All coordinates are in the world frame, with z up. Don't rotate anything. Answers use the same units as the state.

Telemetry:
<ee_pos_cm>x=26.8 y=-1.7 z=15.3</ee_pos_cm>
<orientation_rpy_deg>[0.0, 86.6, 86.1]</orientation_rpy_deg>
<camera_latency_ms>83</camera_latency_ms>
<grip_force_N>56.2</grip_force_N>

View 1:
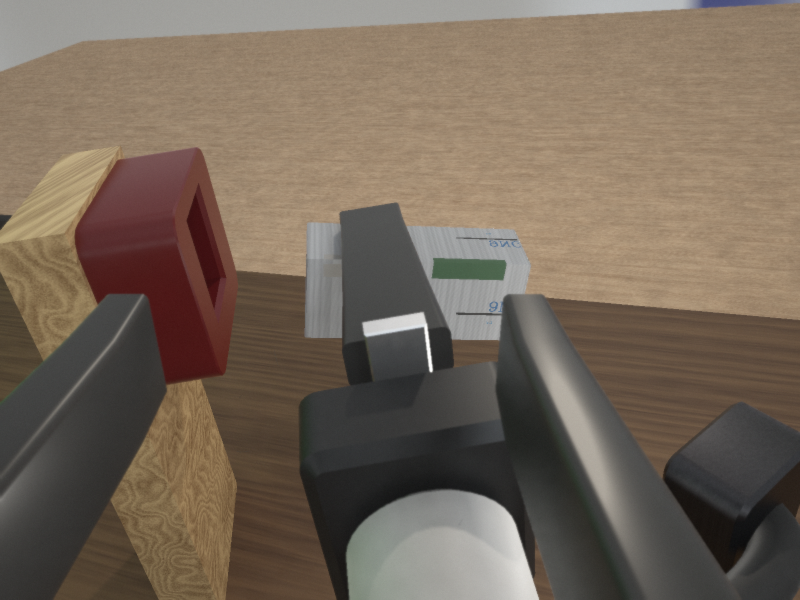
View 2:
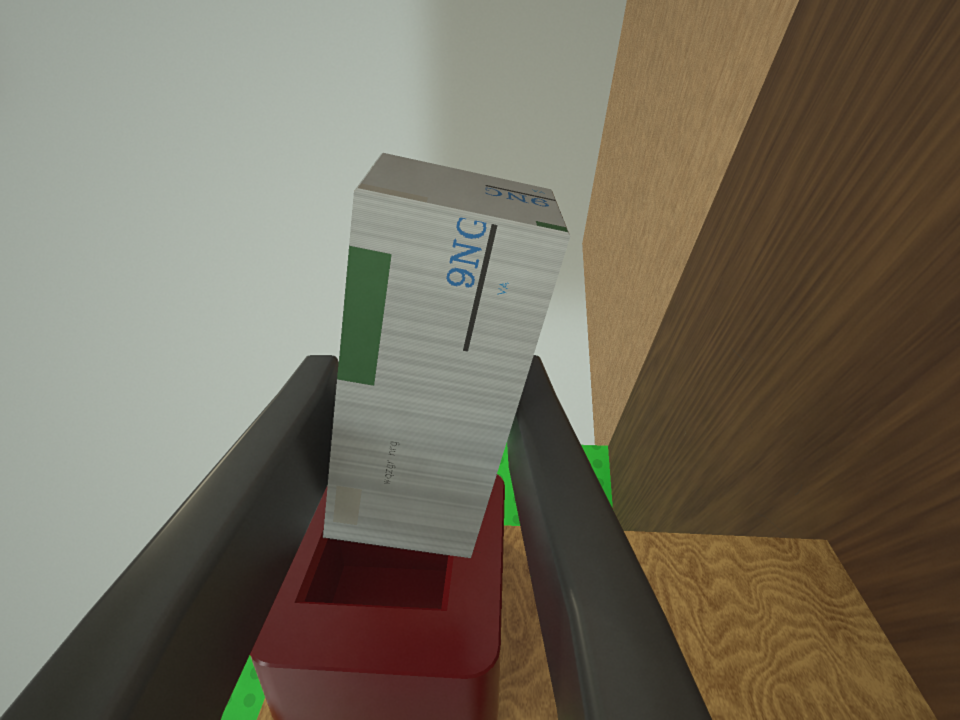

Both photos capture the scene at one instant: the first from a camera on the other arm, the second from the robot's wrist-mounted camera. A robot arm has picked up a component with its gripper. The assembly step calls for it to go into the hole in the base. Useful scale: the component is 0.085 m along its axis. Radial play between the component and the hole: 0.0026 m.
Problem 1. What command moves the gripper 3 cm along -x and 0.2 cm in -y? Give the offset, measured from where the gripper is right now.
x=-3.0 y=-0.2 z=0.0
